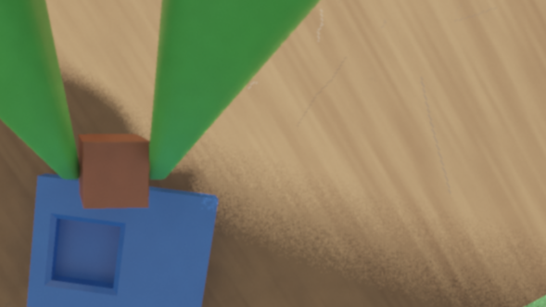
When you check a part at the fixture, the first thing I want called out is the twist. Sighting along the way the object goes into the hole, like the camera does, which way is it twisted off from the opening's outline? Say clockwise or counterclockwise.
counterclockwise
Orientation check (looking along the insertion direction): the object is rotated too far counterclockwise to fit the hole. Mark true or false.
True
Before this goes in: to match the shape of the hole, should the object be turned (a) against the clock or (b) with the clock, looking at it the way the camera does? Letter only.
b
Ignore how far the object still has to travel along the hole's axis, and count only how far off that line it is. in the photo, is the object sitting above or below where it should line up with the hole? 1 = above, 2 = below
1
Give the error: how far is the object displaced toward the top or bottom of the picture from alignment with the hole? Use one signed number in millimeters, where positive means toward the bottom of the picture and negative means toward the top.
-35 mm
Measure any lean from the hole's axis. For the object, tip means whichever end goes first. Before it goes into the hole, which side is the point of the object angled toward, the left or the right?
It's angled toward the left.
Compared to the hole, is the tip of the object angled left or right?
Left.
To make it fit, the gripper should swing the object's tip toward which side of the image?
Right
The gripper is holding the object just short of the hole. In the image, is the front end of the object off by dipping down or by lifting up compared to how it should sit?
up
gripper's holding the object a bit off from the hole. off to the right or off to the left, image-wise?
to the right
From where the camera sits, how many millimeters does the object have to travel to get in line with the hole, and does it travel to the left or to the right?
10 mm, to the left
